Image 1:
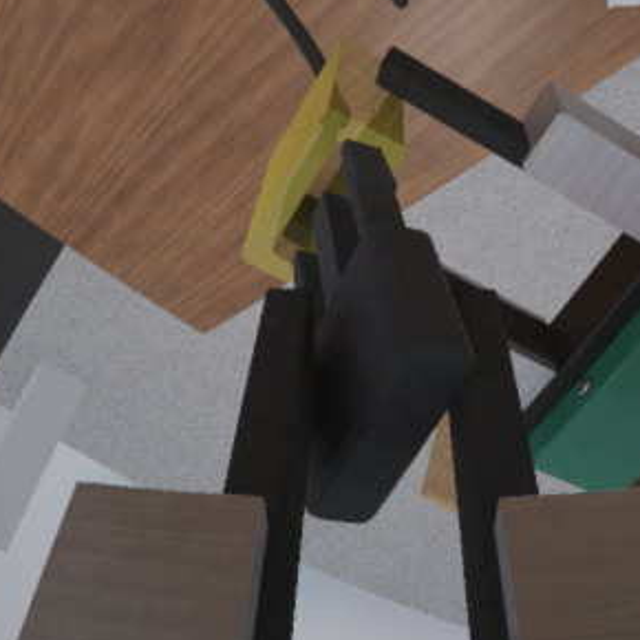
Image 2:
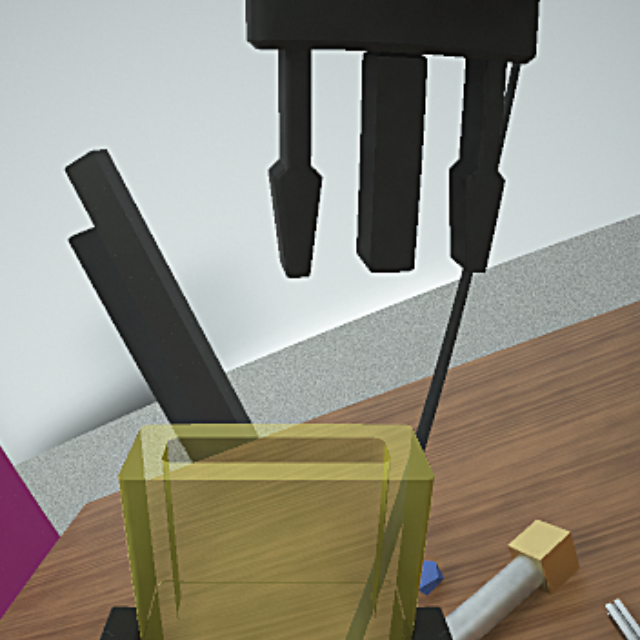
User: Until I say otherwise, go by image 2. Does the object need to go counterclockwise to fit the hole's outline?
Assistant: No
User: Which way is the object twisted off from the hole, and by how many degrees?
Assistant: Counterclockwise, 8°
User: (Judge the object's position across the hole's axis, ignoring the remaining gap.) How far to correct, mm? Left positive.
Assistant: 12 mm
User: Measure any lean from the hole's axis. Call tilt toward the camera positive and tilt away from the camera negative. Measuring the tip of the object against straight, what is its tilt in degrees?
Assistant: -11°
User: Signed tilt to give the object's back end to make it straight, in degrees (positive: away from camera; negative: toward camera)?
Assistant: +11°
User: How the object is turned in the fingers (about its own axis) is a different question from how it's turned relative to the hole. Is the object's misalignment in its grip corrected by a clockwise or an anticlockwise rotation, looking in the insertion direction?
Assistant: Anticlockwise
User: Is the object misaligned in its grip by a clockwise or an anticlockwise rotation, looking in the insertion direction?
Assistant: Clockwise
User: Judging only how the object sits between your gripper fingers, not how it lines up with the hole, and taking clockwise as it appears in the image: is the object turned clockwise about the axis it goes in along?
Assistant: Yes
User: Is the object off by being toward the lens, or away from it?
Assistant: Away from the lens, 3 mm.
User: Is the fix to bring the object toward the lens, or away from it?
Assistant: Toward the lens, 3 mm.
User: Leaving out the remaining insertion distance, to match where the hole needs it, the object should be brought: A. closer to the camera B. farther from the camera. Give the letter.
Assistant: A
